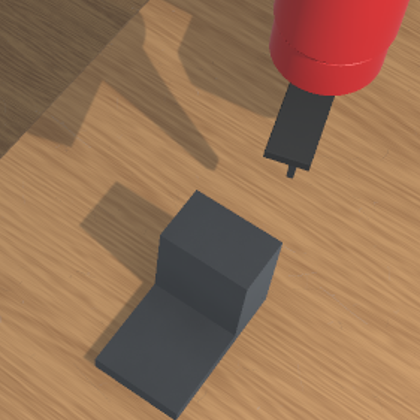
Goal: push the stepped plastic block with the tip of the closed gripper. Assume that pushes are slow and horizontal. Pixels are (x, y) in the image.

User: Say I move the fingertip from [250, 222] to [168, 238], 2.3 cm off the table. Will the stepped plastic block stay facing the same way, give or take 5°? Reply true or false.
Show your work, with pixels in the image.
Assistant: In the image, it goes mostly left.
The center of mass is at [204, 285]. Projected to the push's height, it's at [203, 290].
The push's line passes above the center of mass.
Pushing left, above the center of mass, turns it counterclockwise.
Answer: false
